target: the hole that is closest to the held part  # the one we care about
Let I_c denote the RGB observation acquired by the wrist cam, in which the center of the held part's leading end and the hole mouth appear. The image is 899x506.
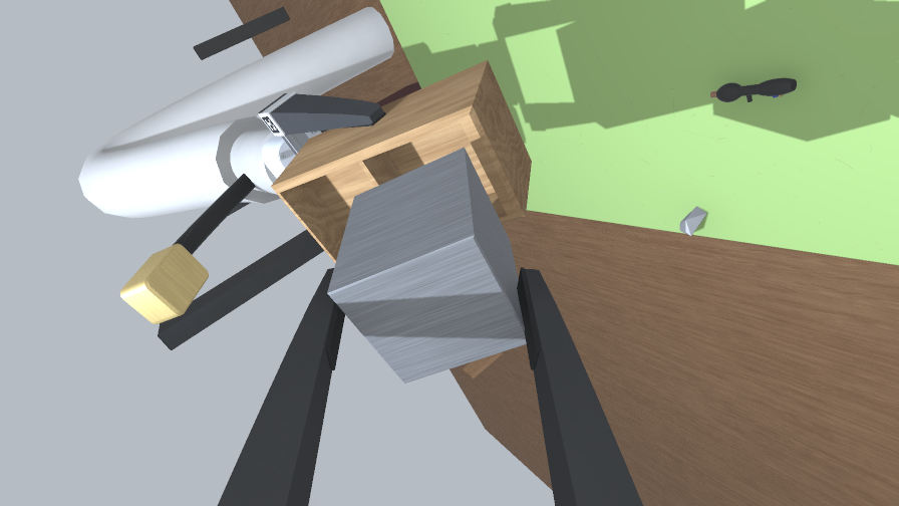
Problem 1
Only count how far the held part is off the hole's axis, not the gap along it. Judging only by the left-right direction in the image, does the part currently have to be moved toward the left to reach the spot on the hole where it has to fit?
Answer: Yes
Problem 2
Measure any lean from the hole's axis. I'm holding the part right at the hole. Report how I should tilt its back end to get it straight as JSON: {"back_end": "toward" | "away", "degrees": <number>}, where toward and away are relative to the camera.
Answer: {"back_end": "away", "degrees": 9}
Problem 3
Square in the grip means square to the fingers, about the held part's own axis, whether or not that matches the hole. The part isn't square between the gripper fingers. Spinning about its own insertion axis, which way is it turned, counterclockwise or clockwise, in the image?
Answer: counterclockwise
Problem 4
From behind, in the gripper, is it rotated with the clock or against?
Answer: against
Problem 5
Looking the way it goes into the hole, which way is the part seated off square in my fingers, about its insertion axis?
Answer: Counterclockwise
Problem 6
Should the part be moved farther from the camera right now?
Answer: Yes
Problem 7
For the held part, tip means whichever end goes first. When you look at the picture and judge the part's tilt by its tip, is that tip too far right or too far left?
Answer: The tip is too far left.
